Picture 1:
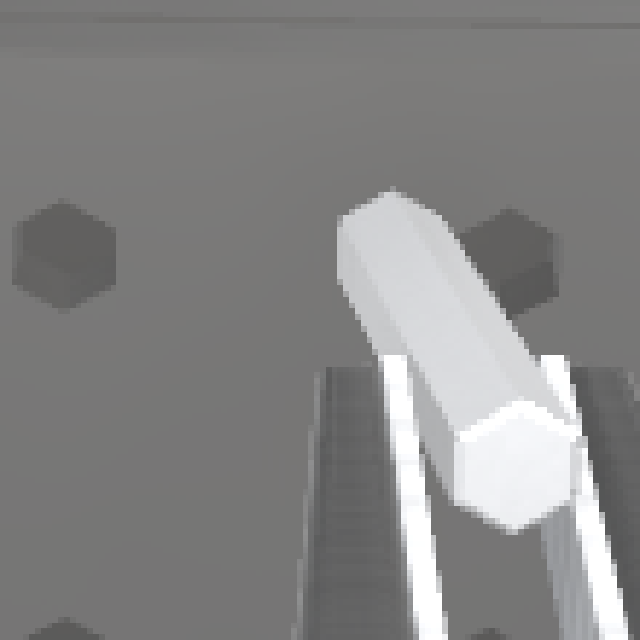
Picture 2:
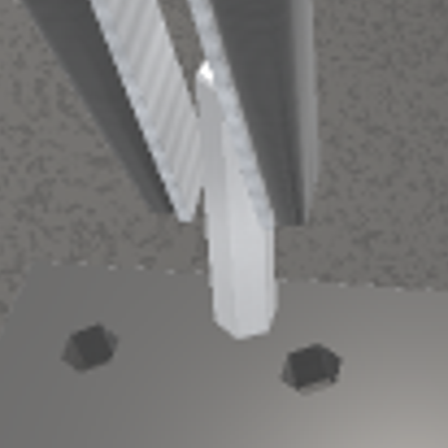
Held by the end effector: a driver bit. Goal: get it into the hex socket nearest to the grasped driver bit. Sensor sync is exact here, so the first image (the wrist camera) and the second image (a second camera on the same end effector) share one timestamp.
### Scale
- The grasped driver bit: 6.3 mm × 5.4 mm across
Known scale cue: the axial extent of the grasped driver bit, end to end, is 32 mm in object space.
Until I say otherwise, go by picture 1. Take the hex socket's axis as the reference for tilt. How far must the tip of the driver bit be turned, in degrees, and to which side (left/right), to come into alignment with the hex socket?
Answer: 8 degrees, right
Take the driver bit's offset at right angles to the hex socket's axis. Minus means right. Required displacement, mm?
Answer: -6.1 mm
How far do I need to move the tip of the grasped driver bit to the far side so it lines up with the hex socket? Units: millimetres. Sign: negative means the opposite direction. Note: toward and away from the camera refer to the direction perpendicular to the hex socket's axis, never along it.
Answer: 3.6
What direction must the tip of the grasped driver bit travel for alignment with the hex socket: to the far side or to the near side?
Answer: Far side
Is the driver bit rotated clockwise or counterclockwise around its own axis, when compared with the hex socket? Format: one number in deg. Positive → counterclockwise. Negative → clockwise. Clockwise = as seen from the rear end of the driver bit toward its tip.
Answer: 0
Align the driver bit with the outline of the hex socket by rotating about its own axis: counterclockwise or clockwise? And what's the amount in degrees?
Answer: 0 deg
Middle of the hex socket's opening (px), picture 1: (507, 265)
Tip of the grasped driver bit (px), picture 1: (388, 244)
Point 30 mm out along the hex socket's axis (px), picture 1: (550, 486)
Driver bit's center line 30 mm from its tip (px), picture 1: (508, 453)
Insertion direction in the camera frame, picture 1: [0.06, -0.33, 0.94]
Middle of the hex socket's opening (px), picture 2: (311, 369)
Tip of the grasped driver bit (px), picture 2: (245, 317)
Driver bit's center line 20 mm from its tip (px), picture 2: (237, 172)
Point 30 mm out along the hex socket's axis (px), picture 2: (257, 148)
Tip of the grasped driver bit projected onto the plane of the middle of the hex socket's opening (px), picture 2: (253, 343)
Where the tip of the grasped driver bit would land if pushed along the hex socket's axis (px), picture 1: (386, 218)
